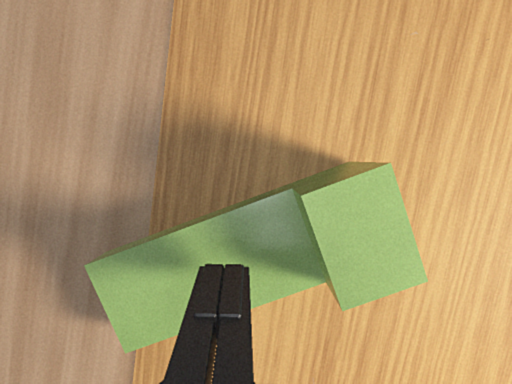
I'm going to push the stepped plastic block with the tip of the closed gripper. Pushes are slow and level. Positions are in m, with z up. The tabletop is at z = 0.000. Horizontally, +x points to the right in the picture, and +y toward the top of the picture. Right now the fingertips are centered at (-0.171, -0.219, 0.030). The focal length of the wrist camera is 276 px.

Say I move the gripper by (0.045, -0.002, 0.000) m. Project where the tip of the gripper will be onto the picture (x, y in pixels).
(352, 282)

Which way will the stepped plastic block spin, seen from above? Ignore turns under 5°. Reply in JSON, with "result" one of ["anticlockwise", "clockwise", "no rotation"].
{"result": "no rotation"}

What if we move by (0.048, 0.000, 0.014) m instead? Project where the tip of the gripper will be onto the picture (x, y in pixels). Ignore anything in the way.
(378, 298)
